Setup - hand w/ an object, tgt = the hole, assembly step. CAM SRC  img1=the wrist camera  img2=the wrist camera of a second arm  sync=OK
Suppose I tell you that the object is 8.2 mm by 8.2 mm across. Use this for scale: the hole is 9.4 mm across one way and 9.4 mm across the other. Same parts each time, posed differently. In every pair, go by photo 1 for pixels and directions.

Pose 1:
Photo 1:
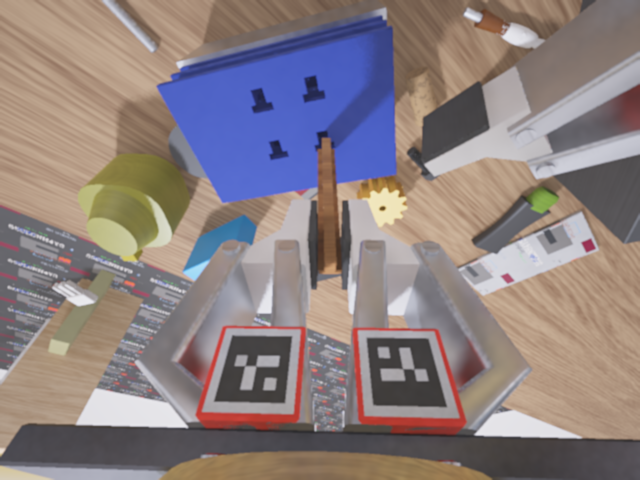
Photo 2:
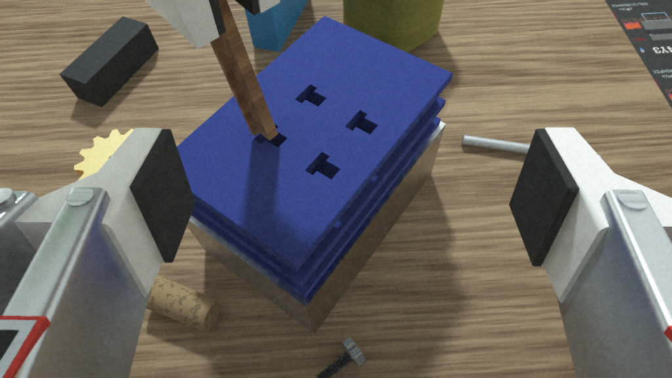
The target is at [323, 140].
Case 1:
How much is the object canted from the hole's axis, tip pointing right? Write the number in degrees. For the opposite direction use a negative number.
-2

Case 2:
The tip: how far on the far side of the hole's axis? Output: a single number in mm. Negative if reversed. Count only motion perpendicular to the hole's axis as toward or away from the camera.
+1.0

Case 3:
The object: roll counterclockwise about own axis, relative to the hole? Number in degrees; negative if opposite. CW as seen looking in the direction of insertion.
-11

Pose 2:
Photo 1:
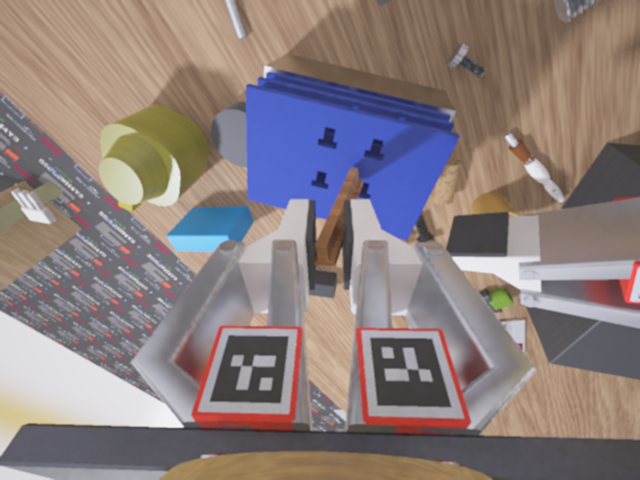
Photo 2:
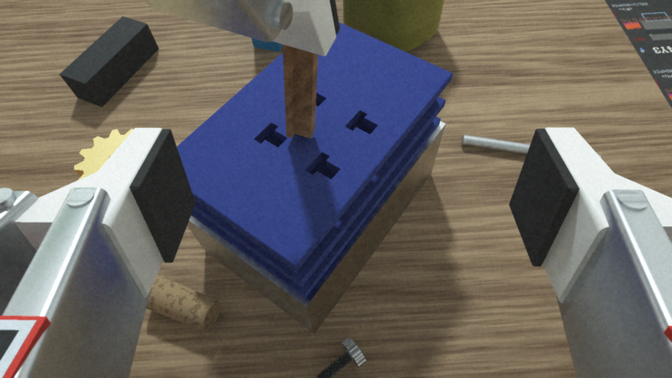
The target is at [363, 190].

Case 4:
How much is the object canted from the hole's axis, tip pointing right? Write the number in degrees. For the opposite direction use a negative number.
+4

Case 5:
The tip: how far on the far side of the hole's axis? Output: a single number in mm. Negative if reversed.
-8.9

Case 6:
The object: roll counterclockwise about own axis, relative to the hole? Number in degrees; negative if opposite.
+17
